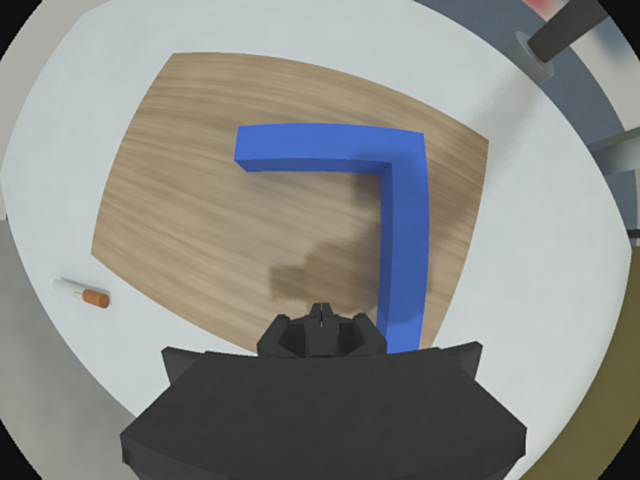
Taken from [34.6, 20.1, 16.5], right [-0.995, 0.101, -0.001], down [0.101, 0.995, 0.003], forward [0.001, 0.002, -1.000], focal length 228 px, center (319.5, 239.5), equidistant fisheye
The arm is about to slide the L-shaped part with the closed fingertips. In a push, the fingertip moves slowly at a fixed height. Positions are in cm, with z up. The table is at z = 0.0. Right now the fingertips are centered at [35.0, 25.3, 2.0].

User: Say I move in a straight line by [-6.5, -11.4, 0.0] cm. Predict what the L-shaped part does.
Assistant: It slides along with almost no turn.

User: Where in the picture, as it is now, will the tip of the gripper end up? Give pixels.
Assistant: [397, 143]
